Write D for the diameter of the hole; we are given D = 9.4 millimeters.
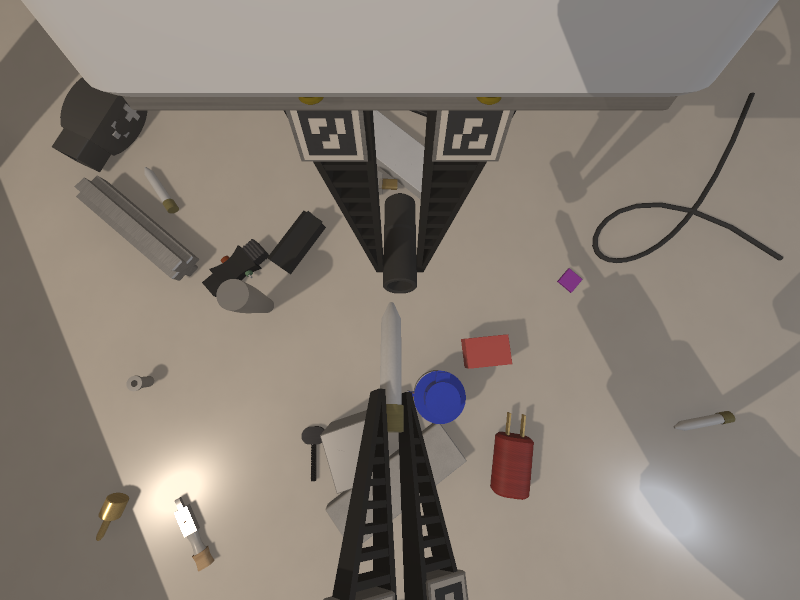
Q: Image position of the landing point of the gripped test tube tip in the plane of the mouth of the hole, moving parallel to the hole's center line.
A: (391, 299)
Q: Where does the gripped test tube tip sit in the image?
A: (391, 303)
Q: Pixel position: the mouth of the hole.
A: (400, 287)
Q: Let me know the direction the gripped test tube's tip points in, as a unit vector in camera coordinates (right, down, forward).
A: [0.00, -0.92, 0.40]
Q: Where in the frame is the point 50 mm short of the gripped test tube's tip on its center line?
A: (390, 427)
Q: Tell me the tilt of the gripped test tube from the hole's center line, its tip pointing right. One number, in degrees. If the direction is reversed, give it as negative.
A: 0
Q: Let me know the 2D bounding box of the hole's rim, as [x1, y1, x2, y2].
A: [388, 281, 411, 291]
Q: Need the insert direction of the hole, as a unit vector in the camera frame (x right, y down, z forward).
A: [0.00, -0.92, 0.40]
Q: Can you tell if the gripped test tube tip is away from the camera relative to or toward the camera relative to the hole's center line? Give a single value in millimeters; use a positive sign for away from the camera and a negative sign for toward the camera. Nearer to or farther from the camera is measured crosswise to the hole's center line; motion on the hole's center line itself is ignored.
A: 12.4
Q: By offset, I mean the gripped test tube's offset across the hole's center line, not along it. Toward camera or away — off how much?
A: 12.4 mm away from the camera.
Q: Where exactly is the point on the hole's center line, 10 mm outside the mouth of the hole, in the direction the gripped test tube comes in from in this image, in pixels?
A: (400, 310)
